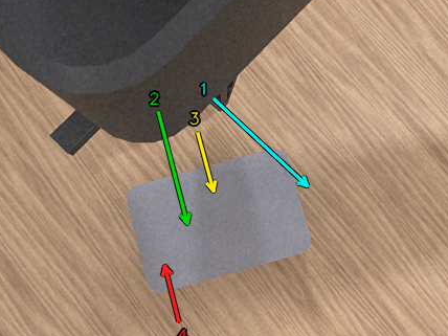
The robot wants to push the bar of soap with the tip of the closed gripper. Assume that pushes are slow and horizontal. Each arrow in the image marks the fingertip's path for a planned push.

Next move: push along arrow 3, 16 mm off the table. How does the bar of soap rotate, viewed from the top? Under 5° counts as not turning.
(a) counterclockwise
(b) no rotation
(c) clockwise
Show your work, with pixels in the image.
The push goes from (197, 133) to (213, 190).
In the image, it goes mostly down.
The center of mass is at (218, 219).
The push's line passes through the center of mass.
Pushing down, through the center of mass, slides it with almost no turn.
Answer: b
